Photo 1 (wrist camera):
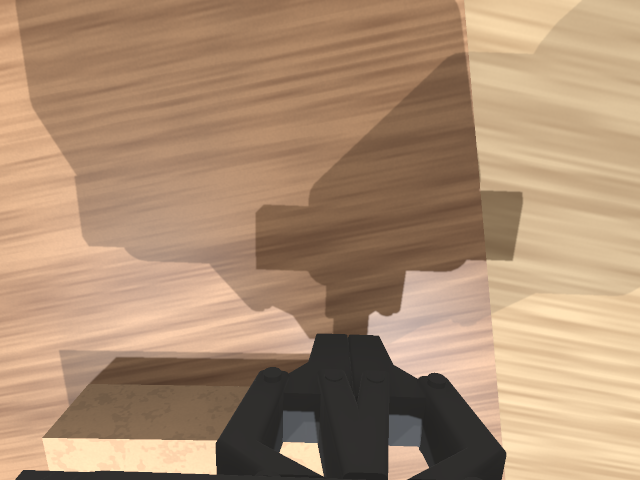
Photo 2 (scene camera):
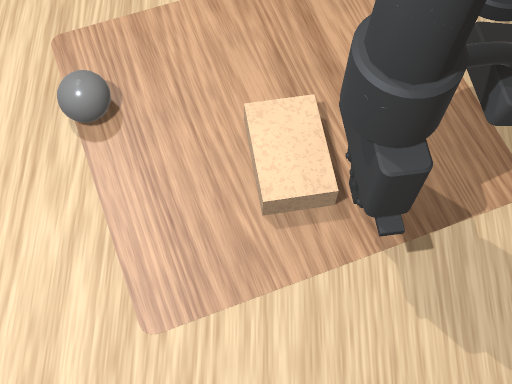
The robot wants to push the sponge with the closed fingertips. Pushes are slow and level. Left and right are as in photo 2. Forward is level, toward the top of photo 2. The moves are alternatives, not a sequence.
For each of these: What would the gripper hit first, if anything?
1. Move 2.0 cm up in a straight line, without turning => Nothing
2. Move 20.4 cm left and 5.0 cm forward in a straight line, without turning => The sponge
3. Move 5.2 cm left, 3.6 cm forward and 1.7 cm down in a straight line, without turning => The sponge
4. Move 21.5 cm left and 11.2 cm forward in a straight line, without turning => The sponge
